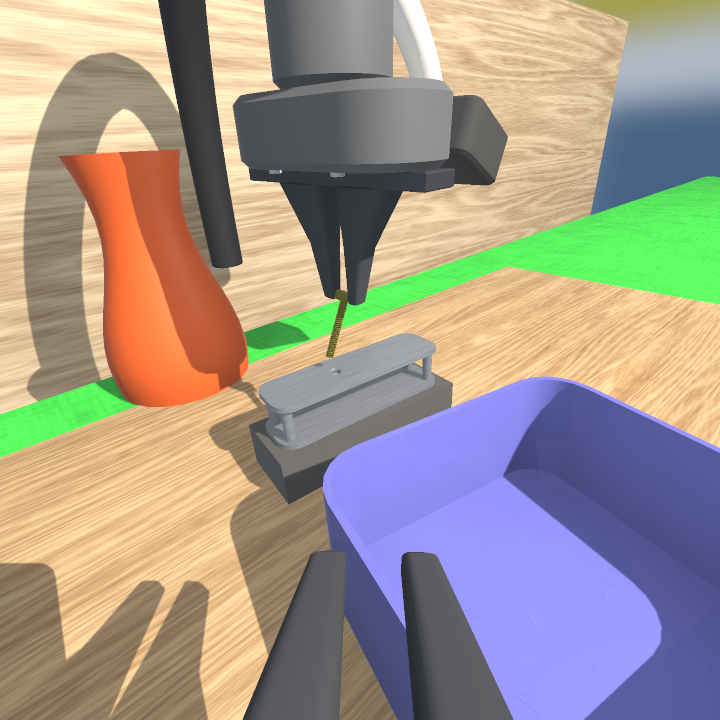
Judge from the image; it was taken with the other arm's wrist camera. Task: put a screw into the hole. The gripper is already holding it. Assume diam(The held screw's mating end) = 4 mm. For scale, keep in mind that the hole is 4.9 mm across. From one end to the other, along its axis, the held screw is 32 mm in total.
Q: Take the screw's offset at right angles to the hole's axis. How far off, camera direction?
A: 2.5 mm too far from the camera.
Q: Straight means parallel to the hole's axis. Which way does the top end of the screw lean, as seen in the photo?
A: Right
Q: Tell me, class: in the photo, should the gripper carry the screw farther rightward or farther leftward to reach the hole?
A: It should carry it farther rightward.
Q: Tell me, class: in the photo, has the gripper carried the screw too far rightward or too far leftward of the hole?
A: It has carried it too far leftward.
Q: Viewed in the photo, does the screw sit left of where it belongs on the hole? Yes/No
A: Yes
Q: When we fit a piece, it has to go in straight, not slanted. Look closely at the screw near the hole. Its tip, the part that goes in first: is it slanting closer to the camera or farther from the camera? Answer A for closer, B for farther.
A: A
